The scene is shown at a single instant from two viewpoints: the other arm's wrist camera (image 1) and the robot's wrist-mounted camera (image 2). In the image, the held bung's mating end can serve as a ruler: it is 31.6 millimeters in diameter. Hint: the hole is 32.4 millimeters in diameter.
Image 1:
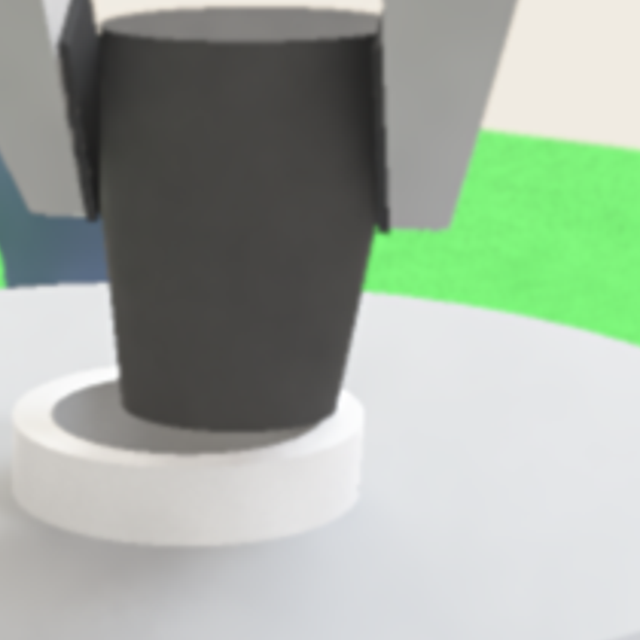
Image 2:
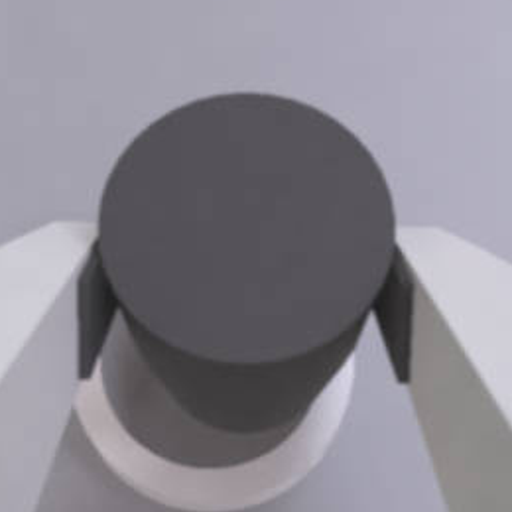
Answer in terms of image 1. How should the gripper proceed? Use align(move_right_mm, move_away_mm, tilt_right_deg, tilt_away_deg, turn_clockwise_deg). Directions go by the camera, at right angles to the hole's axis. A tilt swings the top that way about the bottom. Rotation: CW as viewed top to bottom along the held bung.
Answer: align(-5.0, -0.4, -1, -3, 0)
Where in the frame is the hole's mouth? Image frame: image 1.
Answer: [186, 412]
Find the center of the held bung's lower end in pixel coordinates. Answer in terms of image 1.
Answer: [228, 404]
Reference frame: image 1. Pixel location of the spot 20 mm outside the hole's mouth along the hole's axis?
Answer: [191, 246]
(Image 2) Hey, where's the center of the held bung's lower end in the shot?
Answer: [245, 347]
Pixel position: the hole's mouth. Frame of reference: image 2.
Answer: [211, 356]
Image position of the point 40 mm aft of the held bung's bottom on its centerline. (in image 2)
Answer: [247, 234]
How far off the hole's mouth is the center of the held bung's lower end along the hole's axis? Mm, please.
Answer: 0.8 mm
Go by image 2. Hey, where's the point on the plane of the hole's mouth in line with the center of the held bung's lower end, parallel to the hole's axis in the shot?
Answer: [245, 348]
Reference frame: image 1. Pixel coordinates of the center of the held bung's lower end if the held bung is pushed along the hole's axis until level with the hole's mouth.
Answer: [228, 411]
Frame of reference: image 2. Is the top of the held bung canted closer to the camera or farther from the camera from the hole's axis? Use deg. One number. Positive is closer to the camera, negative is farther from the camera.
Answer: -3
